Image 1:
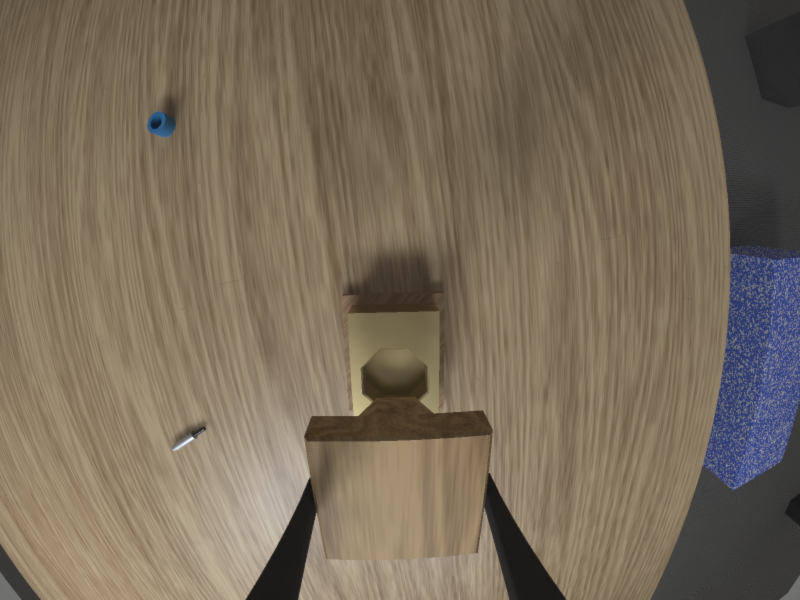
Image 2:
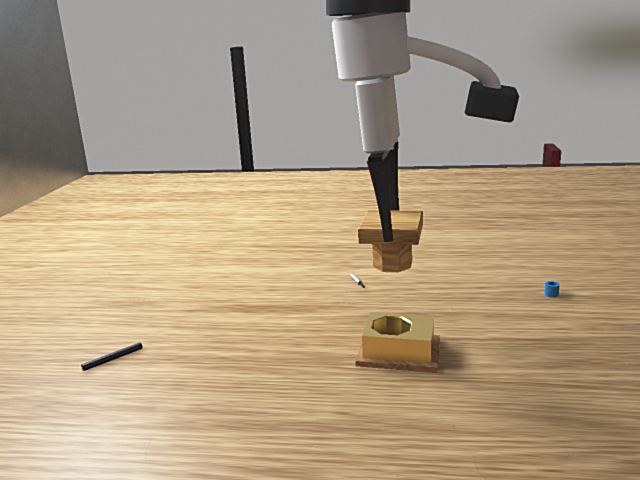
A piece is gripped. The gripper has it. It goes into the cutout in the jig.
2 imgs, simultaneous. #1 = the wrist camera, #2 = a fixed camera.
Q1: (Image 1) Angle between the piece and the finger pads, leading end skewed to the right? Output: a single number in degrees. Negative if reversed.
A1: -1.1
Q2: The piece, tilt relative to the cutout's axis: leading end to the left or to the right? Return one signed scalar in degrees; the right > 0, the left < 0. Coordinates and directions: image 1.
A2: -1.1
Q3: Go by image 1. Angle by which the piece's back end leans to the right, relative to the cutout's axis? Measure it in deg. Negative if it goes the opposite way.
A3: 1.1
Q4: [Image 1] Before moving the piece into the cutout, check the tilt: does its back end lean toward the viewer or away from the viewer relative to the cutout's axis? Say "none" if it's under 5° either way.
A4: none
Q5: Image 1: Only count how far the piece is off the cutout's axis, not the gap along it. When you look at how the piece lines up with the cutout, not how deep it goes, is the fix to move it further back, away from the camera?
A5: Yes
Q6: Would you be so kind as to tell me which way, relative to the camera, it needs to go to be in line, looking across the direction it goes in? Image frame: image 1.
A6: Away from the camera
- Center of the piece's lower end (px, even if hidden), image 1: (396, 434)
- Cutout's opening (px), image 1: (395, 380)
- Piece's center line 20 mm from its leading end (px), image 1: (398, 460)
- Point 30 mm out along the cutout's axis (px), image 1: (395, 401)
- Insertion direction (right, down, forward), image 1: [-0.01, -0.18, 0.98]
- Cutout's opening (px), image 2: (391, 325)
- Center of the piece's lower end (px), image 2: (392, 265)
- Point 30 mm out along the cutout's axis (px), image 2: (391, 298)
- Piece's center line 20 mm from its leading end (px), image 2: (392, 246)
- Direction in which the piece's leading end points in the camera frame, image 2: [0.07, 0.93, 0.35]
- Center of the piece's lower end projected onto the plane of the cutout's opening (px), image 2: (393, 325)
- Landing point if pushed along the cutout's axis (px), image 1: (395, 377)
